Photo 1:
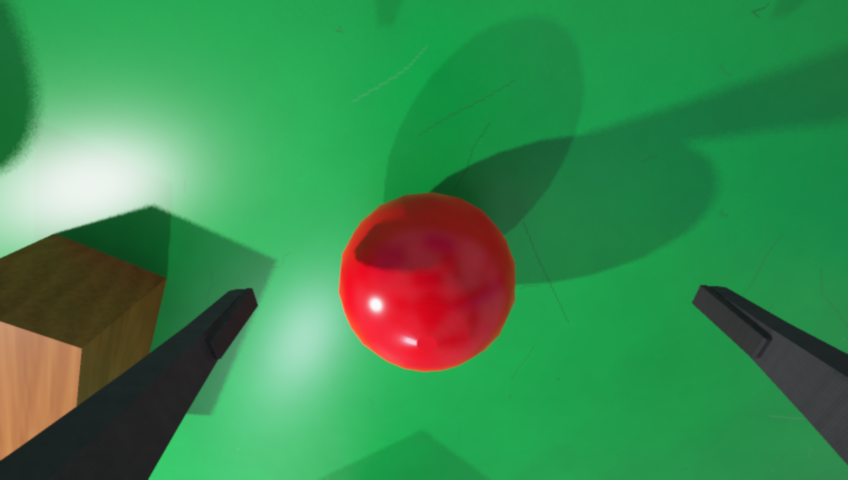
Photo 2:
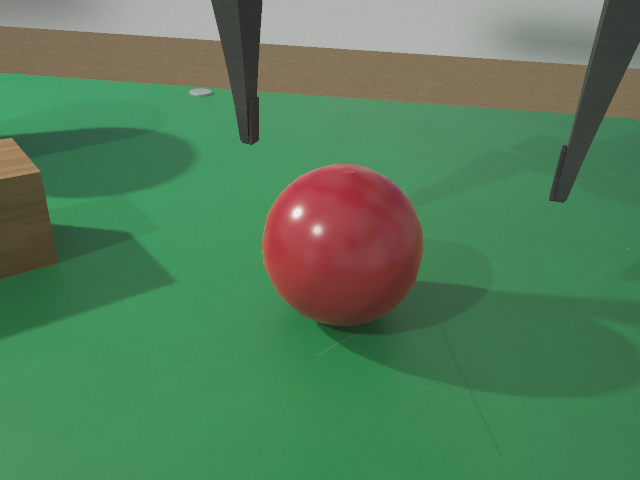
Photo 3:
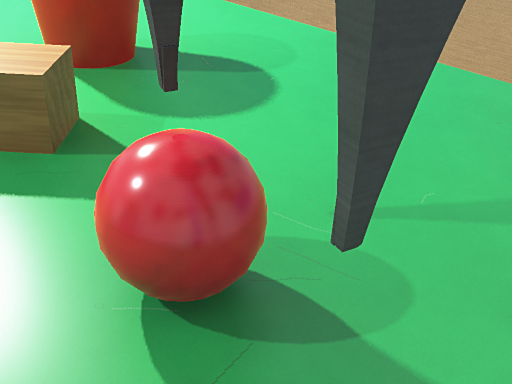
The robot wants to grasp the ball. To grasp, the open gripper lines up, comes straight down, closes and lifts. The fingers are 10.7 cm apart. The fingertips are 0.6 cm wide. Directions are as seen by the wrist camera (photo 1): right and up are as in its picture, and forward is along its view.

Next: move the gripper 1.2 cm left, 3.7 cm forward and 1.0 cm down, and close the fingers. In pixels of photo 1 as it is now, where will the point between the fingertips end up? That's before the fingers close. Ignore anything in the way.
(423, 305)

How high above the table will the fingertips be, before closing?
2.8 cm

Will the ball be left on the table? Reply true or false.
false
